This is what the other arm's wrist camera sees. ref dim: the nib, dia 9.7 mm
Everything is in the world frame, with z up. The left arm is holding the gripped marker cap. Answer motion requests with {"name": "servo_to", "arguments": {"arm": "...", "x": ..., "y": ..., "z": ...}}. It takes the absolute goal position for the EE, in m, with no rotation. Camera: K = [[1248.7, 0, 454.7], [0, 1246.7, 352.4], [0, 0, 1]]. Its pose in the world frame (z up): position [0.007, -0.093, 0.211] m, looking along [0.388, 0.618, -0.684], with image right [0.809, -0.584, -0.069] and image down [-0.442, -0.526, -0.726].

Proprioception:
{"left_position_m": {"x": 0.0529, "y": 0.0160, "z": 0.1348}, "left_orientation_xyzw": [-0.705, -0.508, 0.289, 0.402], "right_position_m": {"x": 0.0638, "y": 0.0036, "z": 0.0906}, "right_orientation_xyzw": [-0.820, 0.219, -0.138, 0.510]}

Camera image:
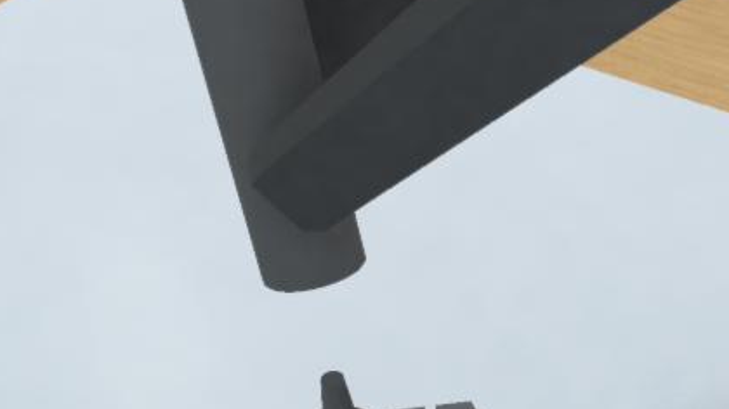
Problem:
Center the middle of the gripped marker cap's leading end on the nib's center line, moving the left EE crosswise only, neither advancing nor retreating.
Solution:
{"name": "servo_to", "arguments": {"arm": "left", "x": 0.0518, "y": 0.0145, "z": 0.1348}}
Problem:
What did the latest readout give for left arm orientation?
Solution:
[-0.705, -0.508, 0.289, 0.402]
